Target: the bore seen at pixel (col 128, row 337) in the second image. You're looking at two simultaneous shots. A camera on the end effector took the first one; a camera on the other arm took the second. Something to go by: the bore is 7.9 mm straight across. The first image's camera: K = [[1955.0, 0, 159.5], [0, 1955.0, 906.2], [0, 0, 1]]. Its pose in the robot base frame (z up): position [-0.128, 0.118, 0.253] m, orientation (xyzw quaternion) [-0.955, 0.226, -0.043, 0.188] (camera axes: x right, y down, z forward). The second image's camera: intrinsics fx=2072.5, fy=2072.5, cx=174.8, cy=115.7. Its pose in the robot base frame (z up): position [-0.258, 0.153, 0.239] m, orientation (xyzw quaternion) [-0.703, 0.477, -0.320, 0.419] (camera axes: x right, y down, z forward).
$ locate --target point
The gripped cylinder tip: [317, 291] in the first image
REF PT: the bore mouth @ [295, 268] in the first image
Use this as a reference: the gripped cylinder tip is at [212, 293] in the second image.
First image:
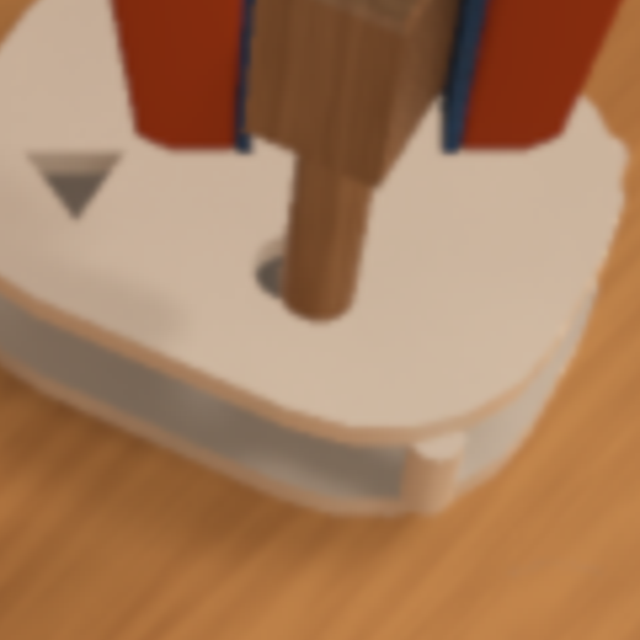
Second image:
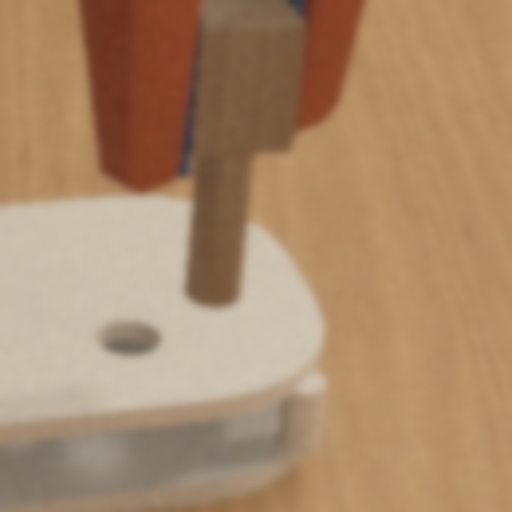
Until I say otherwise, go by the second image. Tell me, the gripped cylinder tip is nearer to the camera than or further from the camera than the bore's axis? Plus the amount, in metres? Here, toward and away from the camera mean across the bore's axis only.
Nearer, 0.0081 m
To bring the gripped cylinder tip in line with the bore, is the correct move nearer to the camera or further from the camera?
Further
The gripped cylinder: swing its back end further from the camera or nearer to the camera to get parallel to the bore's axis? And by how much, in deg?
Nearer, 1.0°
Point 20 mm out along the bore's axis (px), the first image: [309, 104]
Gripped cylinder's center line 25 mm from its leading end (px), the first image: [351, 62]
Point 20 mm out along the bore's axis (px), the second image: [136, 188]
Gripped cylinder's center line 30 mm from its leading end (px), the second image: [235, 48]
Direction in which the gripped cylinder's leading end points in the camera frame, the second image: [-0.07, 0.90, 0.43]
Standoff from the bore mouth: 0.0116 m
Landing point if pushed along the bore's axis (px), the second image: [206, 380]
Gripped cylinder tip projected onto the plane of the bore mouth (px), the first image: [308, 377]
